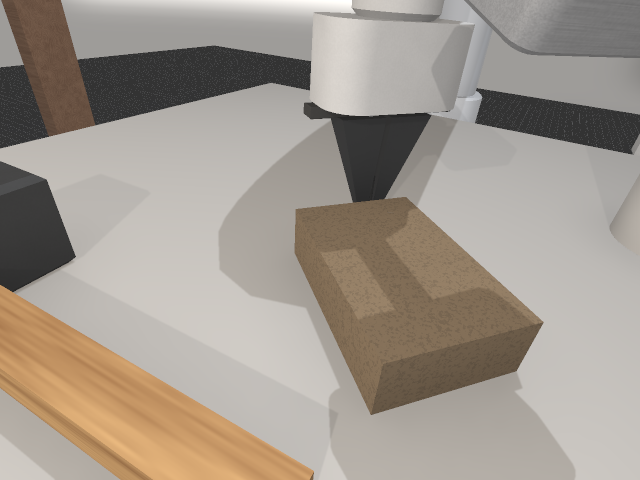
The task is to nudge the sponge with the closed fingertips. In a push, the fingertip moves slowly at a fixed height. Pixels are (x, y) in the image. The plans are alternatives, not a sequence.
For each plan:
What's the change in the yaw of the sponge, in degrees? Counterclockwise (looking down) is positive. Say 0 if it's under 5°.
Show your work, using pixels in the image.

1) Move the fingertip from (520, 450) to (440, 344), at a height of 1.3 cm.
Center of mass: (392, 280)
Looking along the push, its line passes 0.1 cm right of the center of mass.
That leaves almost no lever to turn it.
Answer: 0

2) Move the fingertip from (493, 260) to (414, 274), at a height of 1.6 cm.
Center of mass: (392, 280)
The line of the push goes through the center of mass.
That leaves almost no lever to turn it.
Answer: 0

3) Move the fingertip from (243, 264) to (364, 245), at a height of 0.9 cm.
Center of mass: (392, 280)
Looking along the push, its line passes 3.8 cm left of the center of mass.
Pushing on the left turns it clockwise.
Answer: -34

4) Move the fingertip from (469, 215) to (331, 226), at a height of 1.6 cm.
Center of mass: (392, 280)
Looking along the push, its line passes 4.9 cm right of the center of mass.
Pushing on the right turns it counterclockwise.
Answer: 38

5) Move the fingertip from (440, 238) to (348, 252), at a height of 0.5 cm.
Center of mass: (392, 280)
Looking along the push, its line passes 3.8 cm right of the center of mass.
Pushing on the right turns it counterclockwise.
Answer: 37
